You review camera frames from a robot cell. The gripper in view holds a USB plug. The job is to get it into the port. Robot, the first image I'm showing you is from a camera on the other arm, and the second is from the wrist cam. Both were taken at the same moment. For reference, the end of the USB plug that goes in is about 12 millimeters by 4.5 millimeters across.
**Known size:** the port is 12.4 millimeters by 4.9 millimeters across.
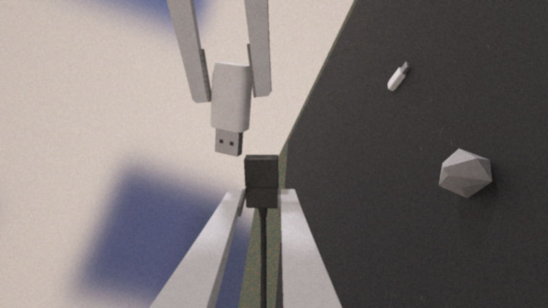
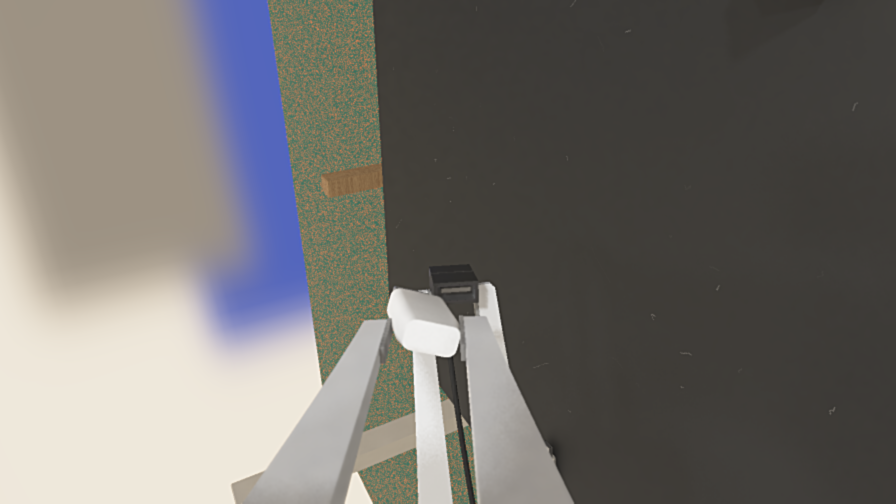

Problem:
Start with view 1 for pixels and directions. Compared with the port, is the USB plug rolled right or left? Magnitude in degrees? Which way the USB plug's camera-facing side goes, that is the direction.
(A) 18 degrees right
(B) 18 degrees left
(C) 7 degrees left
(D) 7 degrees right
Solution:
B
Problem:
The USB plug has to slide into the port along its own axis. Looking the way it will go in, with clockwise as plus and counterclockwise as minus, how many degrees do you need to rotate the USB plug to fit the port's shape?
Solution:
-18°
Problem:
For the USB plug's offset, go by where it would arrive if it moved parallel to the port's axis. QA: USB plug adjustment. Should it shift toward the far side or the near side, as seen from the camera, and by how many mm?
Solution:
Near side, 3 mm
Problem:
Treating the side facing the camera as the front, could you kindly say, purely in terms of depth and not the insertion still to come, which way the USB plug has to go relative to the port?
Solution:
Toward the front
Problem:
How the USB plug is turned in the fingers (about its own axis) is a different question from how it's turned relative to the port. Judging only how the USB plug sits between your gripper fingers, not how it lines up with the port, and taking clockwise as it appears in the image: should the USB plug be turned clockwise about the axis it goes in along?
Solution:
No
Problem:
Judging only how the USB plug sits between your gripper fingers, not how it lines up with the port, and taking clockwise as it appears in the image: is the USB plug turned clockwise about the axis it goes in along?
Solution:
Yes
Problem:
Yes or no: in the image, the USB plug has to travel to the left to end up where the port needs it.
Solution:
No
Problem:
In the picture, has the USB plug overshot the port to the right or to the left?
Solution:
It has overshot to the left.
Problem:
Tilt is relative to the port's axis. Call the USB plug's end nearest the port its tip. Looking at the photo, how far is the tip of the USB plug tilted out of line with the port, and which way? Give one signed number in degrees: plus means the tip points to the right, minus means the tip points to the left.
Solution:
-6°
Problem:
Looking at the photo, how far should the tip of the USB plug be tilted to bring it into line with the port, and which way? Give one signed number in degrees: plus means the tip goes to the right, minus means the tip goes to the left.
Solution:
6°
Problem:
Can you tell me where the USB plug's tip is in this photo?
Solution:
(228, 153)
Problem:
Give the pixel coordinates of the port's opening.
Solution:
(261, 157)
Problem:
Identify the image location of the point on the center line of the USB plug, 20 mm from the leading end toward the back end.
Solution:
(230, 110)
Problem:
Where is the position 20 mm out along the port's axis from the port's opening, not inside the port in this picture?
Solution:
(259, 114)
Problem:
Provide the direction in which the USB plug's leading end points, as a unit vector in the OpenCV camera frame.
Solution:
[-0.09, 0.94, 0.32]
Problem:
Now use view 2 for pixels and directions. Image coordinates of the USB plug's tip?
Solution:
(410, 296)
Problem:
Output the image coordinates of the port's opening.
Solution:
(456, 293)
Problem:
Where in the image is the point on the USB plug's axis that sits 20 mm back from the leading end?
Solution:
(419, 314)
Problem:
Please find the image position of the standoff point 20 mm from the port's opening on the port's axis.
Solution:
(463, 312)
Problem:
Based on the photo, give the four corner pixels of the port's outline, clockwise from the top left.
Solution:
(437, 287), (474, 285), (475, 299), (437, 301)
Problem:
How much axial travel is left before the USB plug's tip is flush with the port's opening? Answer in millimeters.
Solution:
2 mm
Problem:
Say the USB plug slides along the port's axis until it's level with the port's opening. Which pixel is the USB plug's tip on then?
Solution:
(410, 294)
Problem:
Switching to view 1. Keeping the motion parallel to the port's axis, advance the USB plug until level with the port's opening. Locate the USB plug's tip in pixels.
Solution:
(228, 156)
